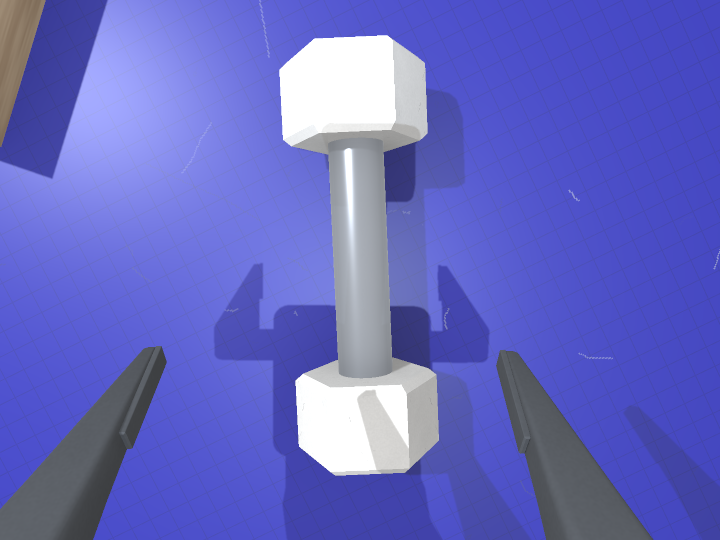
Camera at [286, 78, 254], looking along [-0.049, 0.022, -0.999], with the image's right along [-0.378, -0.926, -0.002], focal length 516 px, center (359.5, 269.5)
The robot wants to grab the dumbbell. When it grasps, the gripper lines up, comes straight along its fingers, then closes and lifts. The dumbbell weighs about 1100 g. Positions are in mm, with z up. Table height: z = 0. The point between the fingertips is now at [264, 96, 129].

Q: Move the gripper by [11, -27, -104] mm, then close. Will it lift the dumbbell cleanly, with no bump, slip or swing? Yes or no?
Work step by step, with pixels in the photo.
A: Open fingertips: [300, 258] and [484, 260]
Their height above the table: 26 mm
Way in: clear.
The fingers overlap it by 18 mm from their tips.
Width at the pads: 24 mm
Once gripped, the pads press on it head-on.
Weight: about 1100 g
Center of mass: [360, 258]
The pads can hold that.
Answer: Yes
